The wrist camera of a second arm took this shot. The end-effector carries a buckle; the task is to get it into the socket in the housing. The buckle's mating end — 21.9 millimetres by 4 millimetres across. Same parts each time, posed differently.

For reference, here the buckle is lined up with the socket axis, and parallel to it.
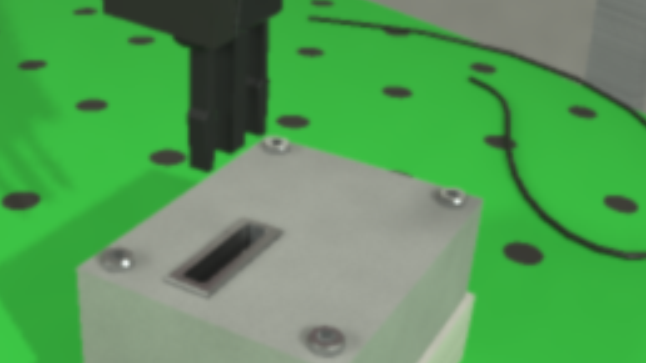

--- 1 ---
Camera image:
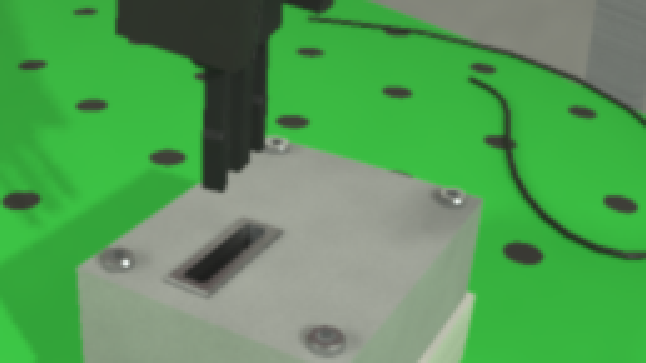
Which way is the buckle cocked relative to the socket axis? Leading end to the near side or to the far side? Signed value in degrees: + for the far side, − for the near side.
-0.4

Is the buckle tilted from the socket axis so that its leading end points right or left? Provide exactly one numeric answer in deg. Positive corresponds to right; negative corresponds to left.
-0.8

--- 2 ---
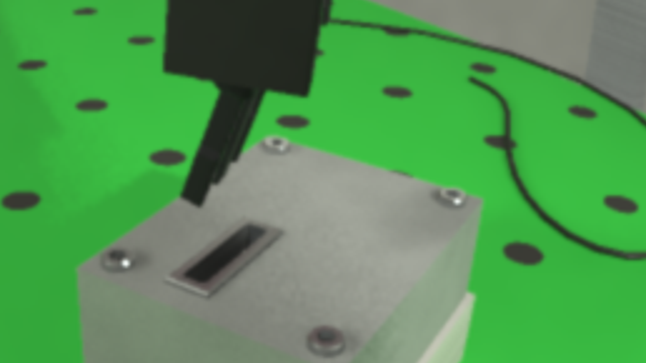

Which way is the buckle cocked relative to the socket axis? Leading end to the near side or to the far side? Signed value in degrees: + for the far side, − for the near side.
6.9

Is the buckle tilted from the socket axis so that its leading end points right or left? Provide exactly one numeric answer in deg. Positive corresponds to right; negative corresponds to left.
-17.7

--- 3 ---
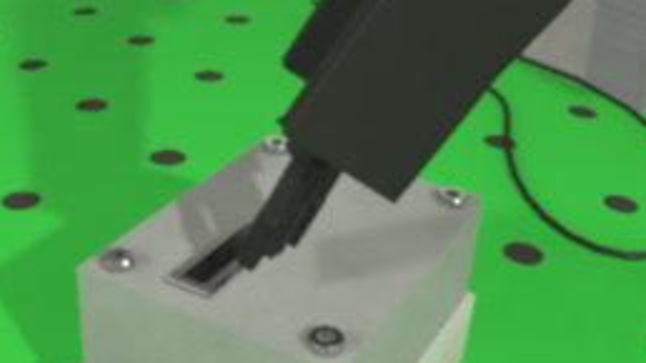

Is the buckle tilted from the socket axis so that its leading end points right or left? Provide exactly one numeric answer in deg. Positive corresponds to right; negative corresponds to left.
-25.0

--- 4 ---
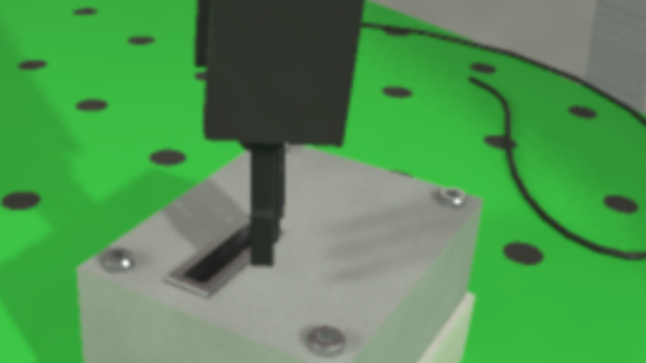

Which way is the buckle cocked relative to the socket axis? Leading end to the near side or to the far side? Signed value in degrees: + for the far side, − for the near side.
-1.3

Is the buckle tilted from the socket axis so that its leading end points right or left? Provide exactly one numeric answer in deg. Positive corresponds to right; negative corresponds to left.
2.0

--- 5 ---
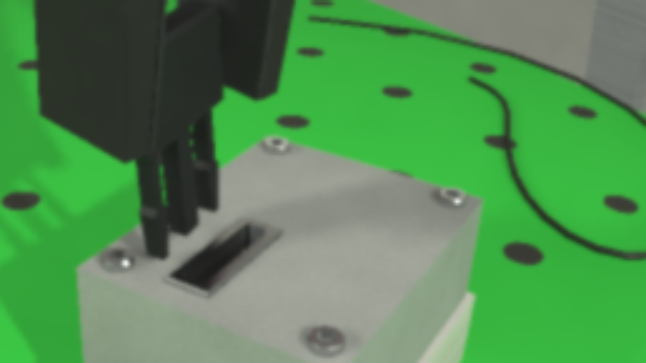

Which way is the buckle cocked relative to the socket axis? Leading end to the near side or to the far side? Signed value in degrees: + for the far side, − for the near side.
4.7

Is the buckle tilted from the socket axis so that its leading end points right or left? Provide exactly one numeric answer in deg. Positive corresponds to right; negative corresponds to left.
4.3

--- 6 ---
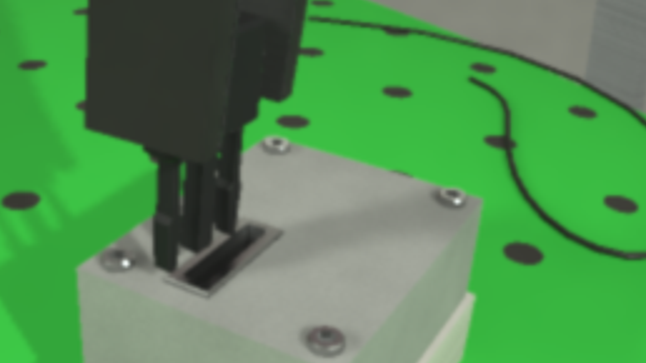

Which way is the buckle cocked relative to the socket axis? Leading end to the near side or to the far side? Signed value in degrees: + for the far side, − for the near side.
0.1

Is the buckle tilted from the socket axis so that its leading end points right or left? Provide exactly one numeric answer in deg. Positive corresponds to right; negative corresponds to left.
-2.8

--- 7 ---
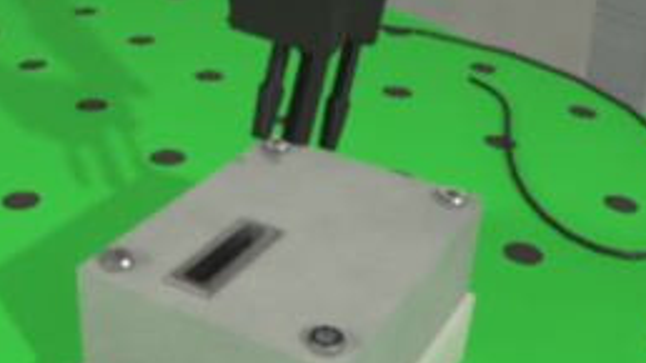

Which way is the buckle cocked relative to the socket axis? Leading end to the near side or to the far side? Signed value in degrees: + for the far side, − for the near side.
-18.4

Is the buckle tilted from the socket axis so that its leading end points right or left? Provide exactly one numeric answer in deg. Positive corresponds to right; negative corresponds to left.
-11.6
